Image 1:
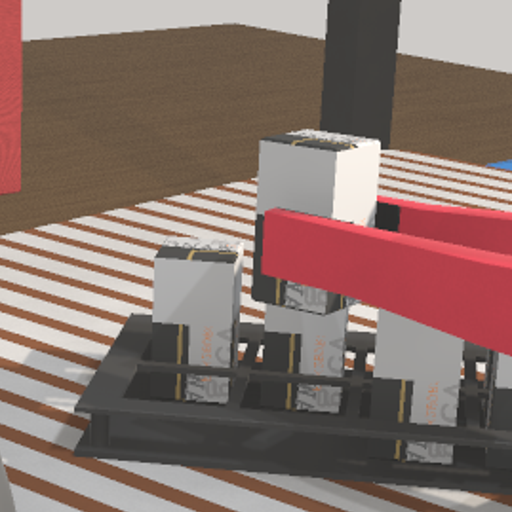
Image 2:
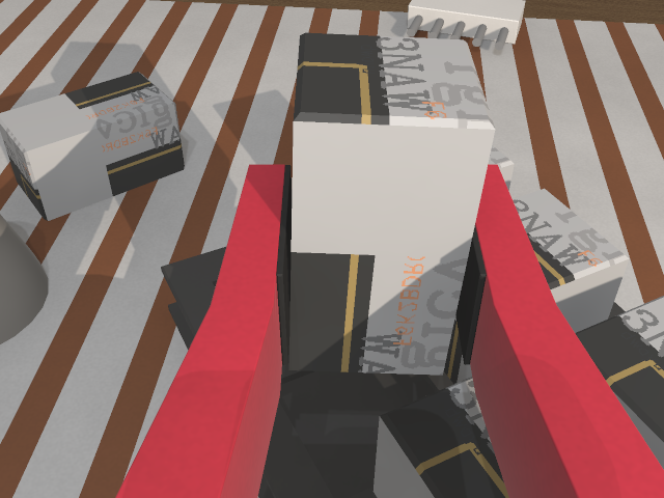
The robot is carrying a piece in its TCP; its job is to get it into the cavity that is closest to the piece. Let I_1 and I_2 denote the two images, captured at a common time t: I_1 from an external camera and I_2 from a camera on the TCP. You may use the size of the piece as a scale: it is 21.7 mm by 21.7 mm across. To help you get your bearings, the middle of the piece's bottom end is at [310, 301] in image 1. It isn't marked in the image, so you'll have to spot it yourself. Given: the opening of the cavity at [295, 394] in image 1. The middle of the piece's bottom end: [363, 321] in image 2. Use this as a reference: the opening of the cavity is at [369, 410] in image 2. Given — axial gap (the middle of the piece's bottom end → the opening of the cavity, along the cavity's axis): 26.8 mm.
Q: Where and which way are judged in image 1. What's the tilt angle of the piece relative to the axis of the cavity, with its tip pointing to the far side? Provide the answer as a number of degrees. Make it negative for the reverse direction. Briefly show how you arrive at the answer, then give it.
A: Tip at [310, 301]
30 mm back along its center line: [318, 183]
If it were straight, that would be at [317, 184]
The difference has a component of 1.2 px to the far side
At about 0.89 px/mm, that's 1.2 / 0.89 = 1.3 mm
Its upper end leans asin(1.3 / 30) = 2° that way, so its tip points to the near side
Answer: -2

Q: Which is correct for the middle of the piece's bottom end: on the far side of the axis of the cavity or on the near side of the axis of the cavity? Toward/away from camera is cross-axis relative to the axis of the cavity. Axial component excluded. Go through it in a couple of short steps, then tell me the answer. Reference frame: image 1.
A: Image 1: tip at [310, 301], cavity at [295, 394]
Image 2: tip at [363, 321], cavity at [369, 410]
Let g be the gap along the axis, d the offset away from image 1's camera, and s the offset to the right in image 1
s ≈ 2.1 mm
In image 1 it looks 23.9 mm out along the axis: 0.94 g + 0.34 d = 23.9
In image 2 it looks -1.8 mm across the axis (right is positive): 0.81 d + 0.58 s = -1.8
Solving: g = 26.8 mm, d = -3.7 mm
Answer: Near side

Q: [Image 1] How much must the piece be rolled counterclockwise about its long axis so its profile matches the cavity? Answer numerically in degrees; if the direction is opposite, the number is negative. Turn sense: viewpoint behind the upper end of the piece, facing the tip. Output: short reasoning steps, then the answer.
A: Across its tip, its midline runs from [276, 294] to [344, 308]
Matched to the cavity, that would run from [270, 298] to [349, 304]
So it's rolled about 27° clockwise
Answer: +27
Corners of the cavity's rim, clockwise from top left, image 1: [249, 373], [350, 381], [345, 417], [237, 408]
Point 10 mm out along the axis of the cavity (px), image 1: [298, 358]
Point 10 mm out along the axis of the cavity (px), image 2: [371, 374]
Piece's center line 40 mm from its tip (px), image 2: [388, 82]
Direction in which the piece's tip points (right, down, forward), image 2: [-0.05, 0.77, 0.64]
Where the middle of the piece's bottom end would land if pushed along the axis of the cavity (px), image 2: [357, 427]
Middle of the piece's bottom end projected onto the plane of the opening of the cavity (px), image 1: [303, 400]
